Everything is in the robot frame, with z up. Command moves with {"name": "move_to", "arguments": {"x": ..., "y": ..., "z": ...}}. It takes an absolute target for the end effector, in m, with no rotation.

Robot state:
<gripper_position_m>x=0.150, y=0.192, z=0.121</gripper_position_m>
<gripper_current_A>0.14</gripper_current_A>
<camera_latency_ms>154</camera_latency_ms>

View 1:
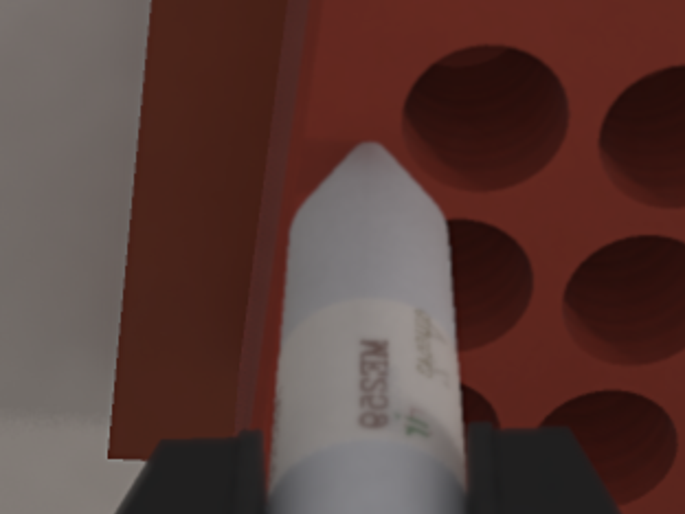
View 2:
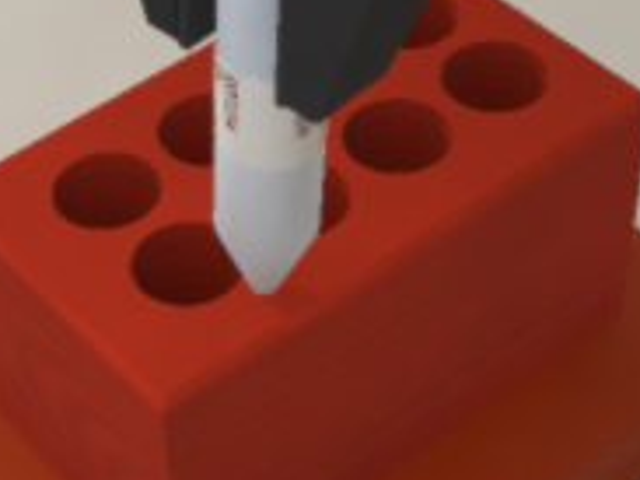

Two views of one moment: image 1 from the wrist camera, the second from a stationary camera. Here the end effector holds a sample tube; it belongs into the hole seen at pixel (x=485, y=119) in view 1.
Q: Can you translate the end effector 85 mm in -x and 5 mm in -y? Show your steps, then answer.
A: Now at x=0.150, y=0.192, z=0.121
Move by x=-0.085, y=-0.005, z=0.000
x: 0.150 - 0.085 = 0.065
y: 0.192 - 0.005 = 0.187
z: 0.121 + 0.000 = 0.121
Answer: {"name": "move_to", "arguments": {"x": 0.065, "y": 0.187, "z": 0.121}}

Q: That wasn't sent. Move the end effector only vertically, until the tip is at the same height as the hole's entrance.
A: {"name": "move_to", "arguments": {"x": 0.150, "y": 0.192, "z": 0.121}}
